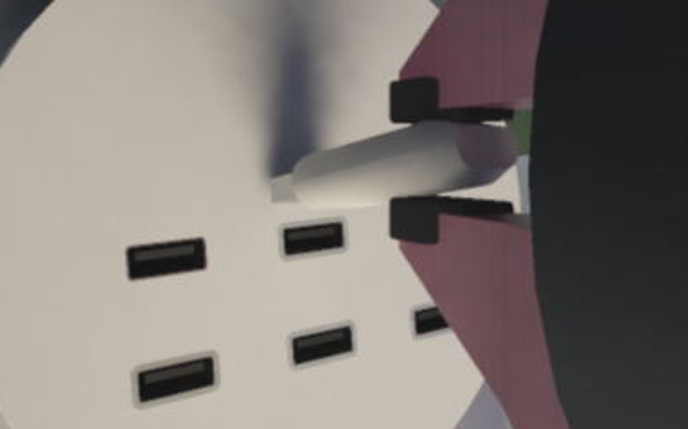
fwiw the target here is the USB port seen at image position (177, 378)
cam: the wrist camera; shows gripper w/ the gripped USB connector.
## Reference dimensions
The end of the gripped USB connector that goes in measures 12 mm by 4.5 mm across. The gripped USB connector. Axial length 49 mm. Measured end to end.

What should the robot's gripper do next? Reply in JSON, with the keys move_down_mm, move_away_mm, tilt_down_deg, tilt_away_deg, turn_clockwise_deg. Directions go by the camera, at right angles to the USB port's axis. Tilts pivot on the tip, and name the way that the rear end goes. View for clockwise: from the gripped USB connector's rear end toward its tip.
{"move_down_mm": 34.2, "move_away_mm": -14.9, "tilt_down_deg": 5, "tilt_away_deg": -1, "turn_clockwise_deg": -3}
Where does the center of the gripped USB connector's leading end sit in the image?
(300, 190)
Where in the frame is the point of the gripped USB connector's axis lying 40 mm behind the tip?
(444, 157)
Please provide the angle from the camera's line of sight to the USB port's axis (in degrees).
22°
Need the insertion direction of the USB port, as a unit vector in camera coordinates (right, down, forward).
[-0.60, 0.07, 0.80]
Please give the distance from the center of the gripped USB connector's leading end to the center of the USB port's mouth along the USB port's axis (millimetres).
1.9 mm
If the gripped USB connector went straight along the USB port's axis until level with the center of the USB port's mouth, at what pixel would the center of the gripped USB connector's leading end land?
(295, 190)
